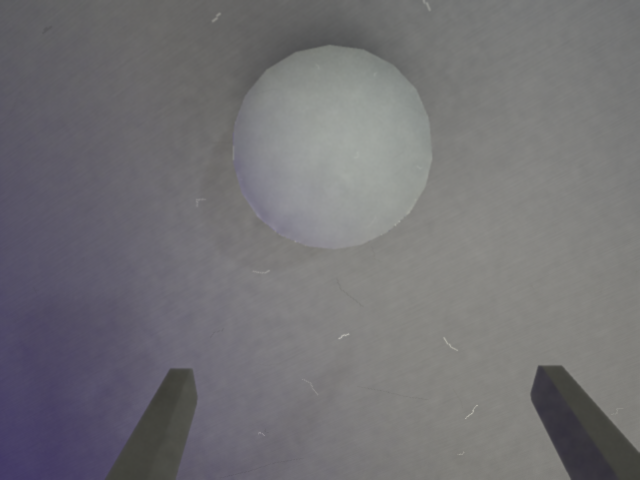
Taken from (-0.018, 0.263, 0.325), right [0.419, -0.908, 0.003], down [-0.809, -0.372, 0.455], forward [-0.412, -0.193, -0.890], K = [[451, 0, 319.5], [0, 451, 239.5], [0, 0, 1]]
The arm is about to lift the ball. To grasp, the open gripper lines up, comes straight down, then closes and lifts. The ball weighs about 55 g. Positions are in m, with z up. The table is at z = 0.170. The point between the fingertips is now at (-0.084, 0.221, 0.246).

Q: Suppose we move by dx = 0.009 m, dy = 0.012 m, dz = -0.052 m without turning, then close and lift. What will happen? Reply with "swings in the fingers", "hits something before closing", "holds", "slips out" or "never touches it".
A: slips out
